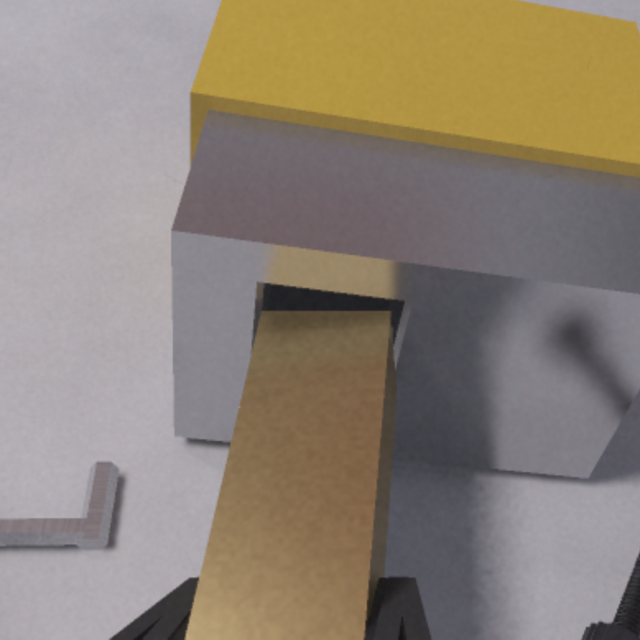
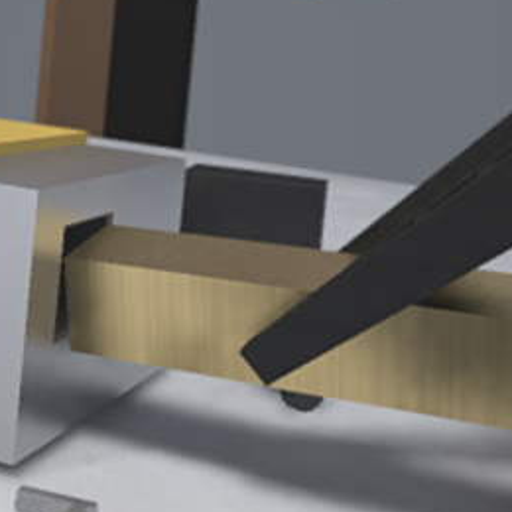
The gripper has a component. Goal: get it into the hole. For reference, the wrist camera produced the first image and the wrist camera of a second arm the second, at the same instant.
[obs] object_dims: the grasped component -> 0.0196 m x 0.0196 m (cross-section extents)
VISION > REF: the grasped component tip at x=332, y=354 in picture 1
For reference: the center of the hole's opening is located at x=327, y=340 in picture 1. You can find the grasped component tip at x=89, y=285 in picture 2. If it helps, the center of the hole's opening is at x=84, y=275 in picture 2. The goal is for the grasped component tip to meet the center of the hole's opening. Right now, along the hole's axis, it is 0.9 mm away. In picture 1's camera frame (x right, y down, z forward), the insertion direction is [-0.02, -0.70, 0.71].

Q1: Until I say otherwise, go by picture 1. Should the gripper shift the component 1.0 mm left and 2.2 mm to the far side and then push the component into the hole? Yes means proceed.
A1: No. That move goes the wrong way. Swing the component's rear end 3° to the far side, pivoting on its tip. Twist it 12° clockwise, as seen from its rear end. Shift the component 1.0 mm left and 2.2 mm to the near side. Then slide it straight in.
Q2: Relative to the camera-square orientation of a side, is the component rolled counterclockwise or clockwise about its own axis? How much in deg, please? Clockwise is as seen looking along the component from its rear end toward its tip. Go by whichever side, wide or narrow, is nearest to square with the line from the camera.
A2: 11° counterclockwise
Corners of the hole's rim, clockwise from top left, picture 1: x=263, y=287, x=405, y=305, x=384, y=388, x=255, y=373
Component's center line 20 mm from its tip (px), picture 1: x=317, y=460
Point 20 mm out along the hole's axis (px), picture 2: x=176, y=293
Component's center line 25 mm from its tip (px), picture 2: x=205, y=303
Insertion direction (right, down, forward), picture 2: [-0.91, -0.11, 0.41]
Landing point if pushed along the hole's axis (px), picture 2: x=85, y=284
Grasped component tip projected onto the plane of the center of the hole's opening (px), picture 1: x=332, y=350
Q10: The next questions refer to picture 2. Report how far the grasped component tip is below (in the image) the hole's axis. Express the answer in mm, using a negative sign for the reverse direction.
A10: 1.8
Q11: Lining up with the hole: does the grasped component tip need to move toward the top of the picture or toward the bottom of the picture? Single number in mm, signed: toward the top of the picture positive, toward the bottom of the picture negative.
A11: 1.8
